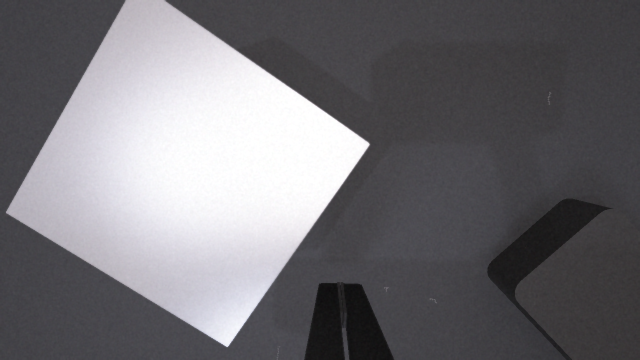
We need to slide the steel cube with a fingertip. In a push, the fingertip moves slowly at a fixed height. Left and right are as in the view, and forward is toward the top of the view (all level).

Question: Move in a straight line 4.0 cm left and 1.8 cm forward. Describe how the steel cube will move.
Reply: It slides, and turns clockwise by about 25° (seen from above).

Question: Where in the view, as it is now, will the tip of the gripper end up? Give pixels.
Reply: [235, 245]

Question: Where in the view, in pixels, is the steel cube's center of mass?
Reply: [224, 166]

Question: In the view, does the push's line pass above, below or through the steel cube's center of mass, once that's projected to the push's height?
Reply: Below it

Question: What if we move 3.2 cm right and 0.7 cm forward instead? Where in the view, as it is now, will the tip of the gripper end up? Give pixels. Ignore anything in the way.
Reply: [422, 270]
